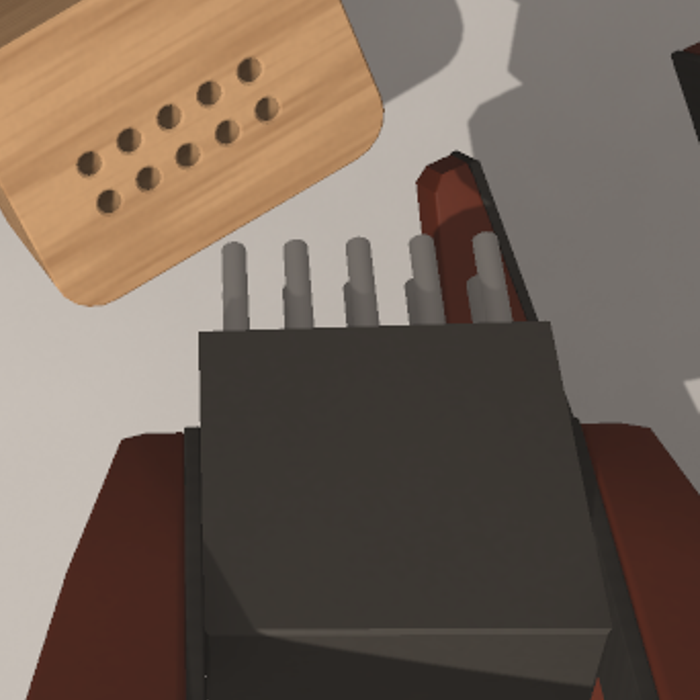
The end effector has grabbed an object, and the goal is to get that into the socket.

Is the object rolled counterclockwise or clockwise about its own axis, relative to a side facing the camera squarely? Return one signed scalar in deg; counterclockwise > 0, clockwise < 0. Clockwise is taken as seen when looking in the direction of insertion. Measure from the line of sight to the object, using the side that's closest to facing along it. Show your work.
Across its tip, its midline runs from [222, 271] to [493, 261]
Square to the camera, that would run from [223, 281] to [494, 250]
So it's rolled about 7° clockwise
So: -7
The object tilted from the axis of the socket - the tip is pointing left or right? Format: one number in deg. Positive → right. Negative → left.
+15
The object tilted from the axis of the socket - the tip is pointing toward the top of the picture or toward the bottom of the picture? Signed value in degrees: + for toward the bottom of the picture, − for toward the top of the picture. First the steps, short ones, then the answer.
Tip at [356, 266]
30 mm back along its center line: [388, 565]
If it were straight, that would be at [540, 410]
The difference has a component of 173.7 px toward the bottom of the picture
At about 12.86 px/mm, that's 173.7 / 12.86 = 13.5 mm
Its rear end leans asin(13.5 / 30) = 27° that way, so its tip points toward the top of the picture
So: -27
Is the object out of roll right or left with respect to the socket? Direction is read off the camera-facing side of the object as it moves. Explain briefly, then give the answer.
Across its tip, its midline runs from [222, 271] to [493, 261]
Matched to the socket, that would run from [230, 299] to [490, 231]
So it's rolled about 19° right
So: Right
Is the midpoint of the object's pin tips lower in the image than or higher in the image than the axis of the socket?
Higher
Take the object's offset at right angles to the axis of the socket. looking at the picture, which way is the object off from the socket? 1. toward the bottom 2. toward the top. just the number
2
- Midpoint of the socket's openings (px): [180, 136]
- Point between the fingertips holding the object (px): [376, 458]
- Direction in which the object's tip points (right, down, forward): [0.08, -0.76, 0.64]
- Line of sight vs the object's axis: 46 degrees
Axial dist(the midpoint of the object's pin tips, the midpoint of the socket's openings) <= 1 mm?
No
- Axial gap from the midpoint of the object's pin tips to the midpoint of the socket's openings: 48.4 mm
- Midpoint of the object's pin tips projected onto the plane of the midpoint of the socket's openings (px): [173, 124]
